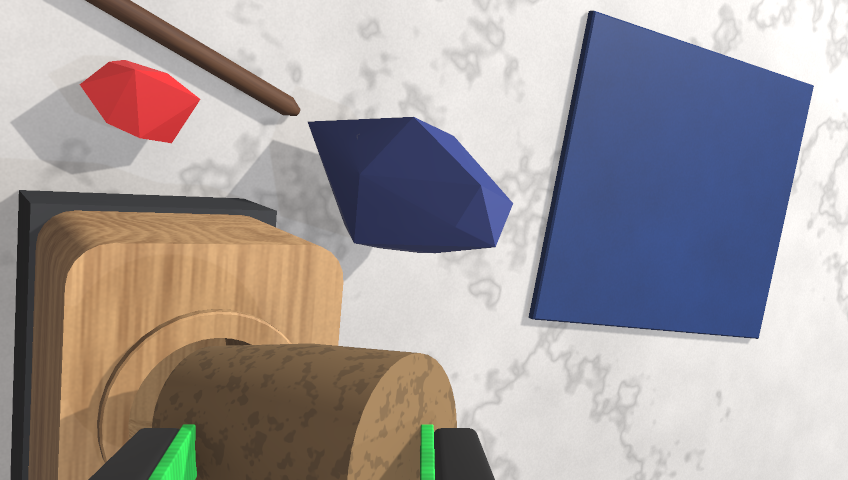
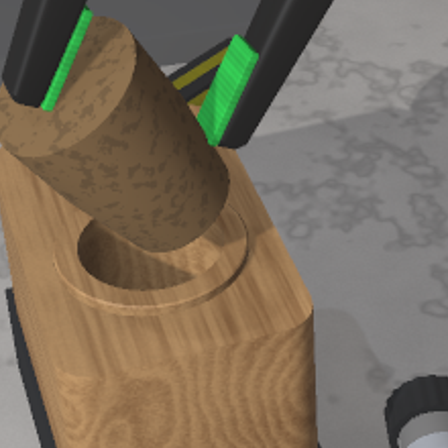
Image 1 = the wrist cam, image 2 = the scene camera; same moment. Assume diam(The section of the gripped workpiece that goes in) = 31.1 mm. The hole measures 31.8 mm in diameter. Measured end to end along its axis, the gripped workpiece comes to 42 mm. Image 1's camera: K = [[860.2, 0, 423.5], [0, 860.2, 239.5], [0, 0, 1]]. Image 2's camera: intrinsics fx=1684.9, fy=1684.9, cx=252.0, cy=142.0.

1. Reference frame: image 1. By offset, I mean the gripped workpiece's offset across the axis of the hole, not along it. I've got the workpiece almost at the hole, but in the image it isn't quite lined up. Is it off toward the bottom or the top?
top
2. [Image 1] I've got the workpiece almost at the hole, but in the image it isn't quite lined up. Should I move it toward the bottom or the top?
bottom
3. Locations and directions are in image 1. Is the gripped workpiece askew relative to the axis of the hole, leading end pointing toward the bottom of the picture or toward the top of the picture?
Down
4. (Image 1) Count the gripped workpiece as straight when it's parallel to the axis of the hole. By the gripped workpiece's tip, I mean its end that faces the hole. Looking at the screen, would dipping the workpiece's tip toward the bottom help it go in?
No
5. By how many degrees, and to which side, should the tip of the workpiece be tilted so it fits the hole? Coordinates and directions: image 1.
30° to the right
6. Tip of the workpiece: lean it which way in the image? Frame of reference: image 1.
Right
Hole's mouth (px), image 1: [212, 416]
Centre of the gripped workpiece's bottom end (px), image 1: [205, 416]
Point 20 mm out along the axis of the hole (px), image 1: [244, 454]
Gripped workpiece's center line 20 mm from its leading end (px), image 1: [294, 435]
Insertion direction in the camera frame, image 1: [-0.50, -0.16, 0.85]
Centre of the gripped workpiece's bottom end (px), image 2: [177, 200]
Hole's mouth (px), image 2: [150, 242]
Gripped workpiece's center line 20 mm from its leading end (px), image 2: [125, 148]
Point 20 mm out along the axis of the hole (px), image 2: [143, 167]
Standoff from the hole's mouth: 14 mm
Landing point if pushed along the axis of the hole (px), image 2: [181, 251]
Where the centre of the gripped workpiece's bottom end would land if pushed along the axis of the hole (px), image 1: [185, 392]
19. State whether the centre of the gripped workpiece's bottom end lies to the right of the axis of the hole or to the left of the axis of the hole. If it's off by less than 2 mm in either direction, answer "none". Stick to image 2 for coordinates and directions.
Right
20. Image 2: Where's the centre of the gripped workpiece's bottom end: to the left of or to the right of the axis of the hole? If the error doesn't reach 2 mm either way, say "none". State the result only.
Right
